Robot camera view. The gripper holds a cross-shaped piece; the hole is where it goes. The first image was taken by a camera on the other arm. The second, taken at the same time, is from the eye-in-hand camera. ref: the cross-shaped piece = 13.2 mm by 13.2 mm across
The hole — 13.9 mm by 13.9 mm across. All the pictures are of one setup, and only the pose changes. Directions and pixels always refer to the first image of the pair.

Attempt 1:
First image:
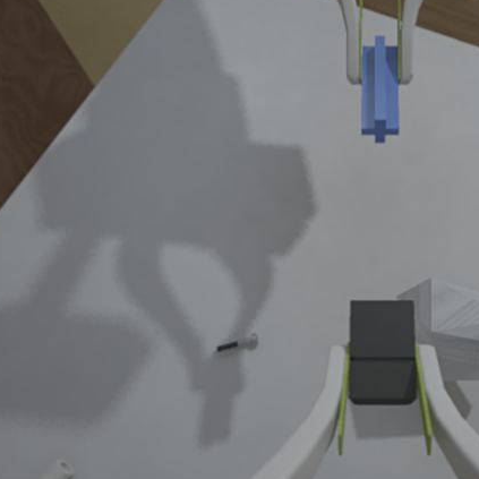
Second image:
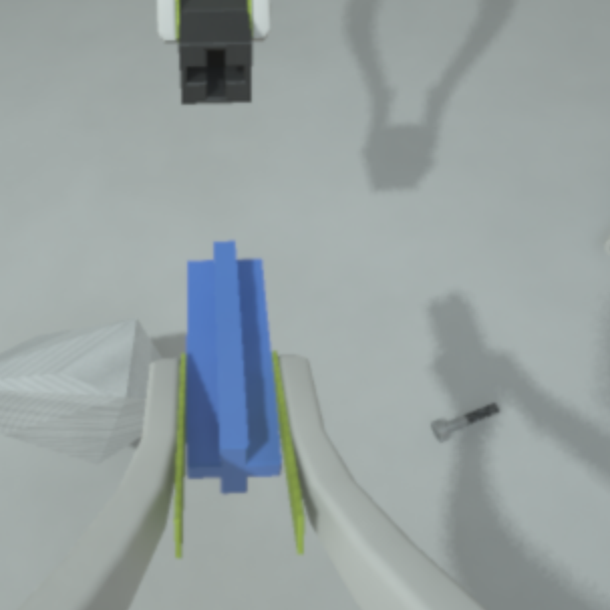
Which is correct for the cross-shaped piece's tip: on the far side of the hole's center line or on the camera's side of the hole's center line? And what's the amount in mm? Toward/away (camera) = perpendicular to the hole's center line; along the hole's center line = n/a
0 mm
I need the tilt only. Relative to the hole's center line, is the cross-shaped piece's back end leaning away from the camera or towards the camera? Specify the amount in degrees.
0.0 degrees
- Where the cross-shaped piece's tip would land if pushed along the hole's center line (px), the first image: [381, 306]

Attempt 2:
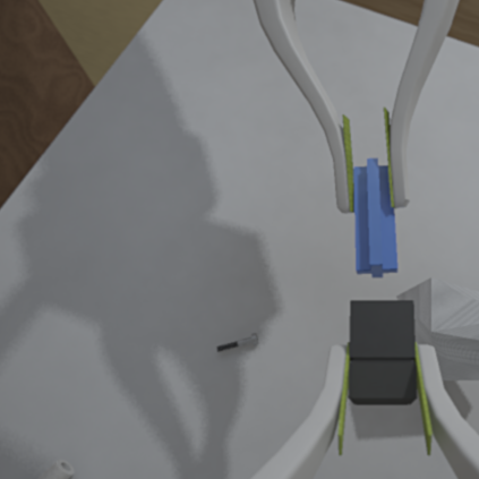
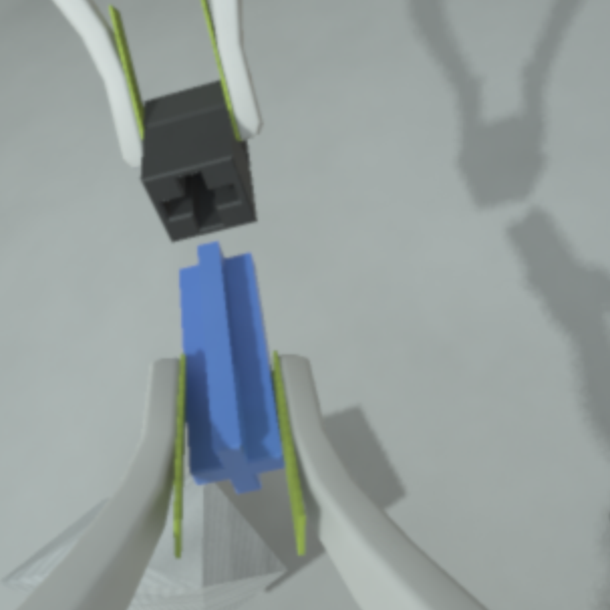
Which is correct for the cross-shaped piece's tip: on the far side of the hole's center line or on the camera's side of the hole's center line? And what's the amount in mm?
5 mm to the far side
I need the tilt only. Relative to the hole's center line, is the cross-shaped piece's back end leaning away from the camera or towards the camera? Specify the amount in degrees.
0.3 degrees away
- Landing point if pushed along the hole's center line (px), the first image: [377, 310]

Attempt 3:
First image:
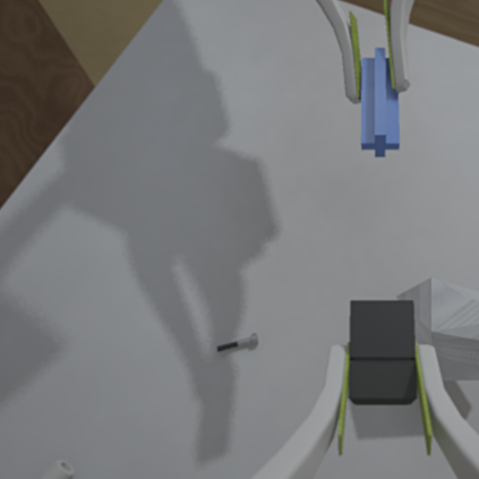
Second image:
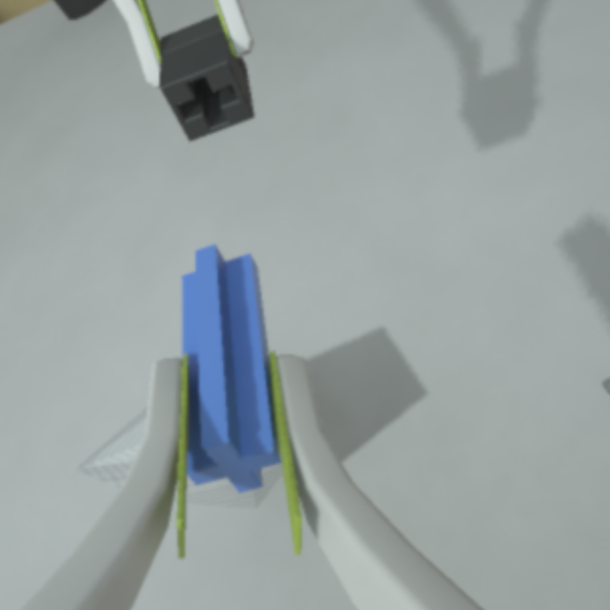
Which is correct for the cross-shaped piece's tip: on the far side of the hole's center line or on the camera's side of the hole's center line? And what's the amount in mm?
0 mm
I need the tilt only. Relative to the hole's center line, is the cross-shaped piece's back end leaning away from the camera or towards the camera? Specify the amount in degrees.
0.3 degrees towards
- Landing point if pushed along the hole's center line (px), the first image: [381, 306]
